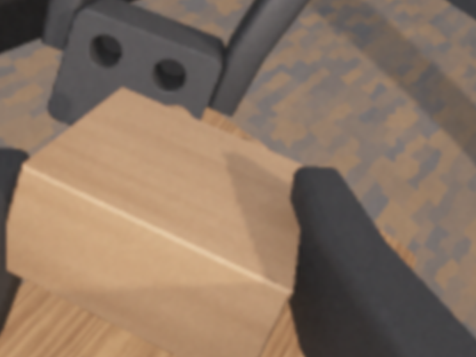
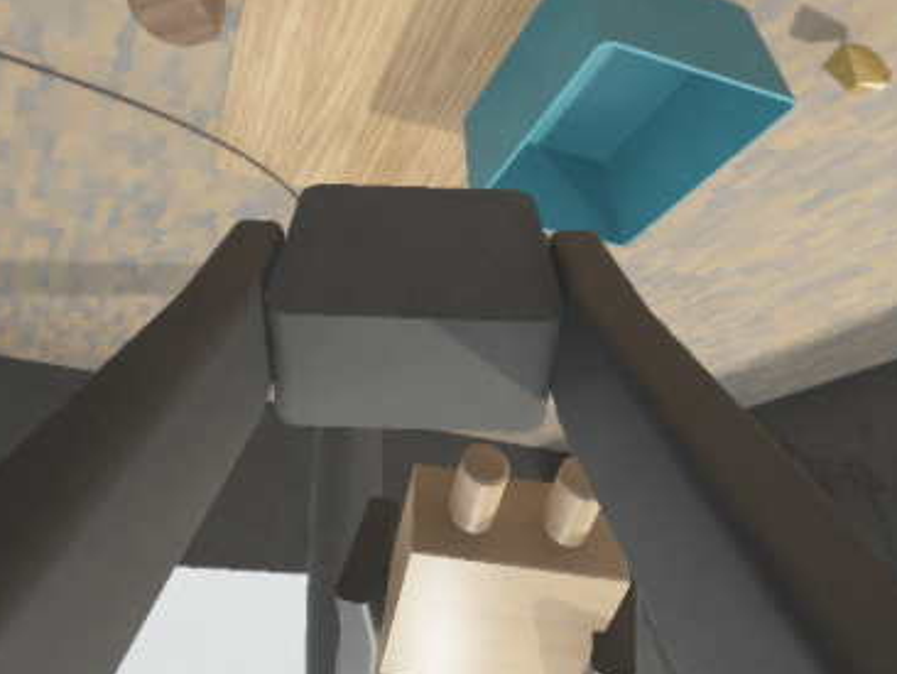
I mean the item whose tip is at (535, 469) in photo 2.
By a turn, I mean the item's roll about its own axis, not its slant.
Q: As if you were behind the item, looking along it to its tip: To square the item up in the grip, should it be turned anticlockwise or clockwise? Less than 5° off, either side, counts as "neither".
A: Anticlockwise
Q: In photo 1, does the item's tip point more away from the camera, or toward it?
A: Away
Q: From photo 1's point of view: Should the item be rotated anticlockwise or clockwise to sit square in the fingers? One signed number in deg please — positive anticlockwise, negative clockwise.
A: 16
